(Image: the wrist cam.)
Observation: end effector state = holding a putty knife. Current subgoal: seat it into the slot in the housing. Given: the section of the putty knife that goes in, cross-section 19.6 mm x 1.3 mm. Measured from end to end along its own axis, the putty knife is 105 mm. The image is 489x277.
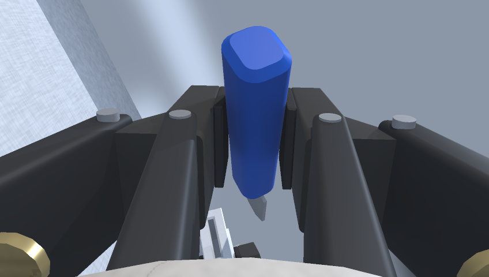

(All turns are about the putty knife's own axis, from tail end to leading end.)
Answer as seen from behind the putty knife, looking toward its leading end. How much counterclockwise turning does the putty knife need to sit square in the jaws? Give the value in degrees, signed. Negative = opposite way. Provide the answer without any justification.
-29
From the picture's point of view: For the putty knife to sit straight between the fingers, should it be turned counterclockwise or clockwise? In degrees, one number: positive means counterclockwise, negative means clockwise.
-29
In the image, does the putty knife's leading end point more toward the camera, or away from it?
away
